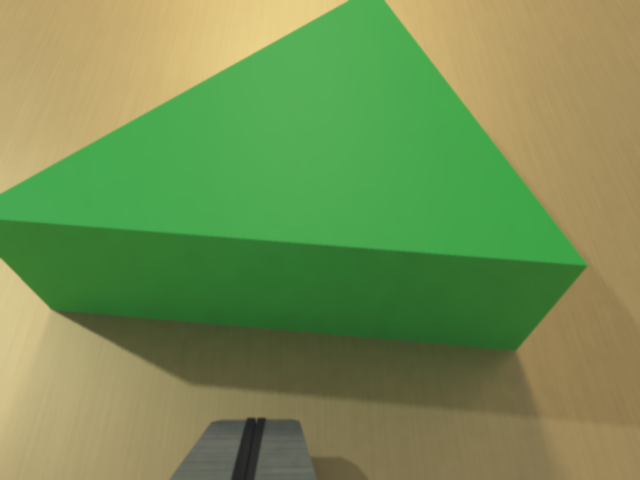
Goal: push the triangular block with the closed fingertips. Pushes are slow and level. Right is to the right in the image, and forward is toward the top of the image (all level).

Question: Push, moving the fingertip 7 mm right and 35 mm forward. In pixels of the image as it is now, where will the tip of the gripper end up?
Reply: (302, 253)

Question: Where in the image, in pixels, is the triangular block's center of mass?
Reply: (312, 189)

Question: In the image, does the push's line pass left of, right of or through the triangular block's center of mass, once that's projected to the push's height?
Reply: Through it

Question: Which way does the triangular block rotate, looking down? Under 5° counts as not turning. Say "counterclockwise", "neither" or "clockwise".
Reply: neither
